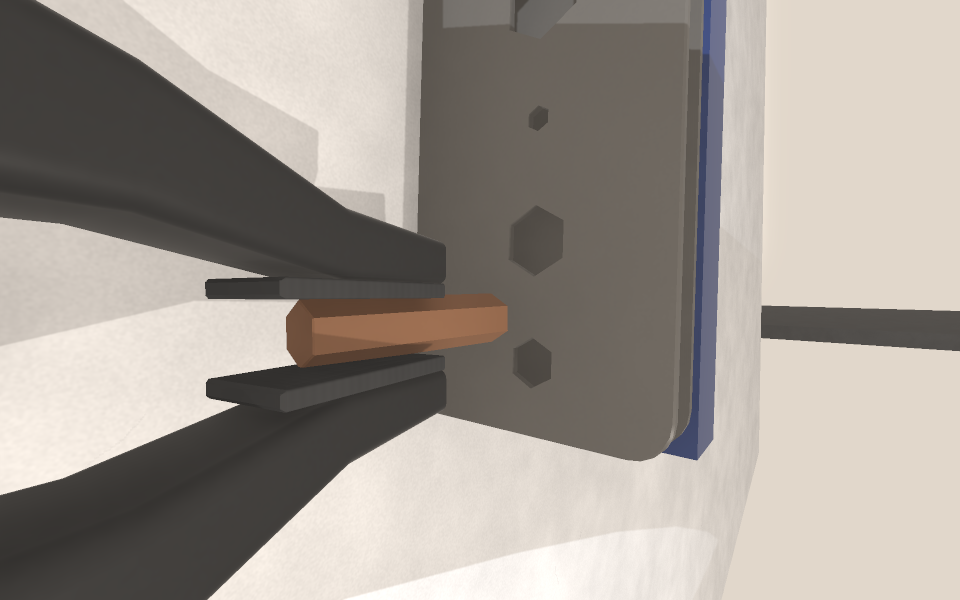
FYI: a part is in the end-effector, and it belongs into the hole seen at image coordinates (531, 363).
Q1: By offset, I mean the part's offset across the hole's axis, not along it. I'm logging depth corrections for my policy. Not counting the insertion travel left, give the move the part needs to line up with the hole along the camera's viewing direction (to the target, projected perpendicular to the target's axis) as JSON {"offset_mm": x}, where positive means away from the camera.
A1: {"offset_mm": -3}

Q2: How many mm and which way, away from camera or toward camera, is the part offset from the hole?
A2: 3 mm away from the camera.

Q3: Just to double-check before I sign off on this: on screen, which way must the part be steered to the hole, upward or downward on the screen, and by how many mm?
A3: Downward, 10 mm

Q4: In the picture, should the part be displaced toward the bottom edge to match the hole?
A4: Yes

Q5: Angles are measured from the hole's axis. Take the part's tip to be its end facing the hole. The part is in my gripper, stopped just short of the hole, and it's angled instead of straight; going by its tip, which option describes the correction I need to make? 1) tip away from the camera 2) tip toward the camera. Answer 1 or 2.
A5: 1

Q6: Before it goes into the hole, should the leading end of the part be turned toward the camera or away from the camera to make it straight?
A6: away

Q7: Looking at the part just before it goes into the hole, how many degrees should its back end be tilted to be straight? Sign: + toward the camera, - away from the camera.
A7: +7°
